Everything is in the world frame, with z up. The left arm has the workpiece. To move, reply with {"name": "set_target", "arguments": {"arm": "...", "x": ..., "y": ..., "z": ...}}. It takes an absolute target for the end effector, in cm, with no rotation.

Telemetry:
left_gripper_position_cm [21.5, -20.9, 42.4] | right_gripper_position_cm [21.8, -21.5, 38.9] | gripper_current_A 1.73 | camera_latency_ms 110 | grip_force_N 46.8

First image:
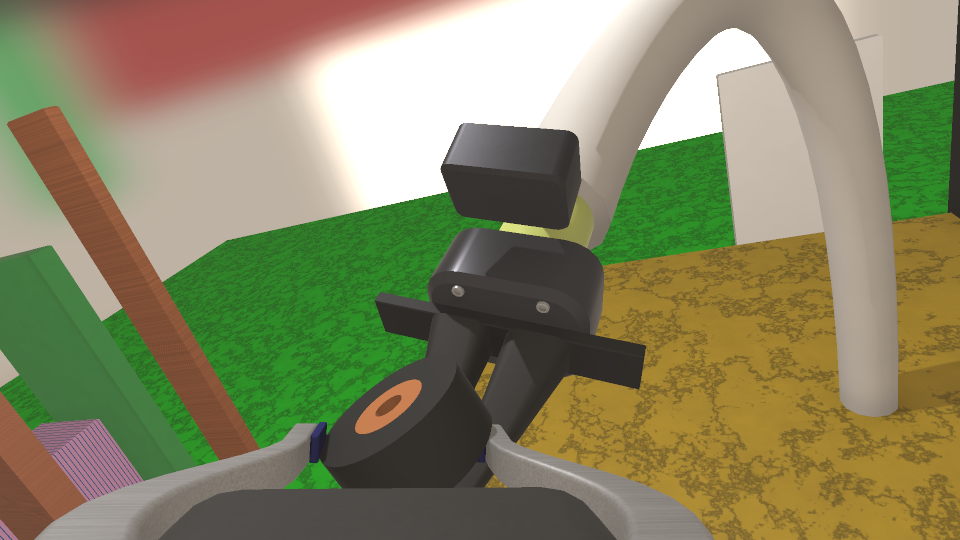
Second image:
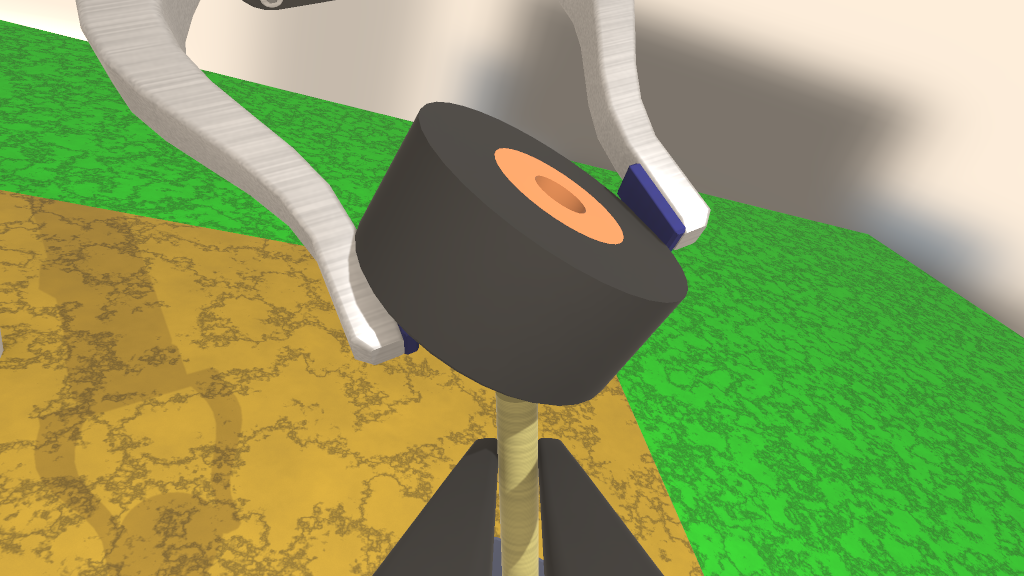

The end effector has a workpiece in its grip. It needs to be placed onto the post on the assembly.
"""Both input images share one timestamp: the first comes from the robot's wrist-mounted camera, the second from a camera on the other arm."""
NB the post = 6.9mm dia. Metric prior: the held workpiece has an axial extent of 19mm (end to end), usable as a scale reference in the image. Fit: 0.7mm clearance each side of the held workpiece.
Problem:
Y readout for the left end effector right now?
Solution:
-20.9
